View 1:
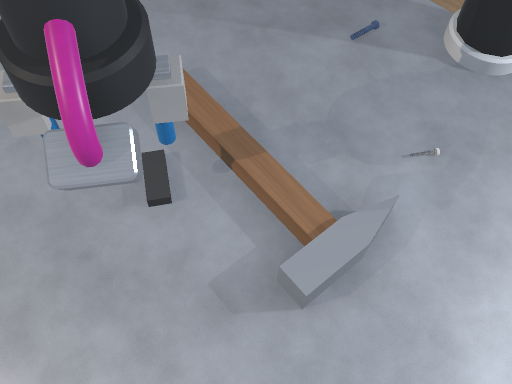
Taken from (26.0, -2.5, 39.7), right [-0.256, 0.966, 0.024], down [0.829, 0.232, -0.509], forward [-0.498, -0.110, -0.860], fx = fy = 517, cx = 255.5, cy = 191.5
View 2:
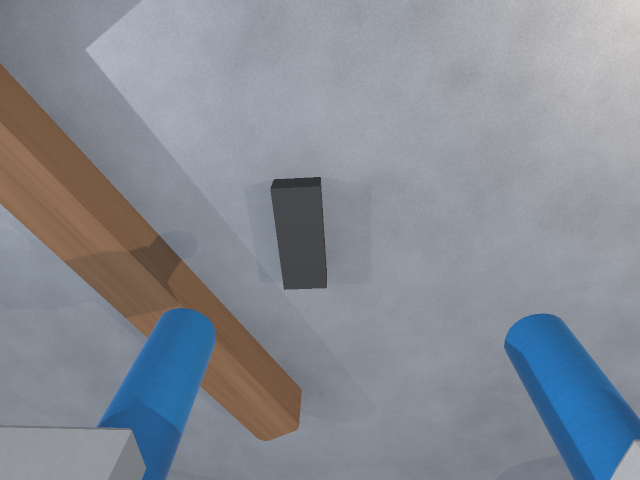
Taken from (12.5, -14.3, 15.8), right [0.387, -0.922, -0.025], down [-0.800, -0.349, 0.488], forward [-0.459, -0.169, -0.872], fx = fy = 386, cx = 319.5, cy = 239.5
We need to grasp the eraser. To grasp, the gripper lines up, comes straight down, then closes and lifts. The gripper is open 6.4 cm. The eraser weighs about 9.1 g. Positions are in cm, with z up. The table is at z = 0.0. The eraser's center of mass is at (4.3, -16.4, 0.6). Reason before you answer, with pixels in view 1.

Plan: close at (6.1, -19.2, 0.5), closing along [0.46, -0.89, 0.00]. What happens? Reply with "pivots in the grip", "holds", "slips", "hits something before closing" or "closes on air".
Open fingertips: (82, 193) and (156, 181)
Their height above the table: 0.5 cm
Way in: a finger hits the eraser at (157, 179).
Answer: hits something before closing
